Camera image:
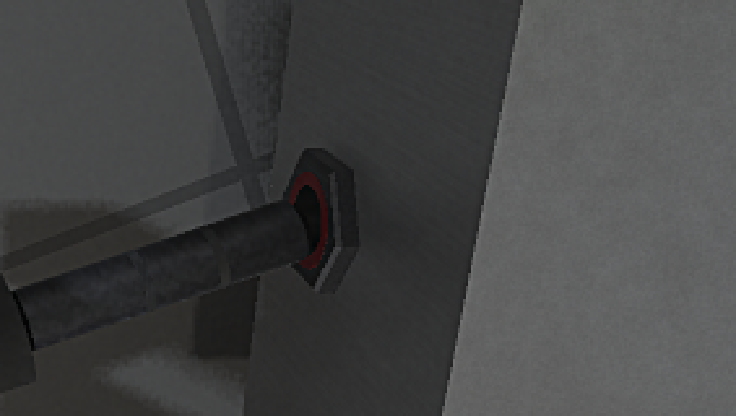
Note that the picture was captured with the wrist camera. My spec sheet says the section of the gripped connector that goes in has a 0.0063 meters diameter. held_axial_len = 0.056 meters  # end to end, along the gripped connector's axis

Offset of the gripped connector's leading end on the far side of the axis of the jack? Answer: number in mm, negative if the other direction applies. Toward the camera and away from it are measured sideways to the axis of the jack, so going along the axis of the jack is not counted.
-0.2
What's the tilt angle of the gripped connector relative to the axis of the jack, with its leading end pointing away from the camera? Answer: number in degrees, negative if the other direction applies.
2
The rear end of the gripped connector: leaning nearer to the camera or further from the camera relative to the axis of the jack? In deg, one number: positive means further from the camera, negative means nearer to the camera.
-2
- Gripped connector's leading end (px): [300, 226]
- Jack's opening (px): [307, 220]
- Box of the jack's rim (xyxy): [293, 184, 322, 255]
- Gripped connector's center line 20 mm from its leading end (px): [109, 291]
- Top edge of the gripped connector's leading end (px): [293, 205]
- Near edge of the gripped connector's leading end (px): [310, 226]
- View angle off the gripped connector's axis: 68°
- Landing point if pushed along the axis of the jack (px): [308, 226]
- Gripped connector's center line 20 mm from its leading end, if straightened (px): [97, 231]
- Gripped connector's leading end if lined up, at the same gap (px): [299, 220]
